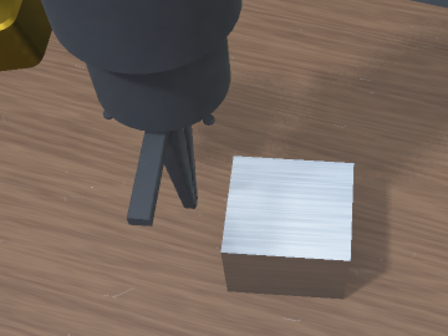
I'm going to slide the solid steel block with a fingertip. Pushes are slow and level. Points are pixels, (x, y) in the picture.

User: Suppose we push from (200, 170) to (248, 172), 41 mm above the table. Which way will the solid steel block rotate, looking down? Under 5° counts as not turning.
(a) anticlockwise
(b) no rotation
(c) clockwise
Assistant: c
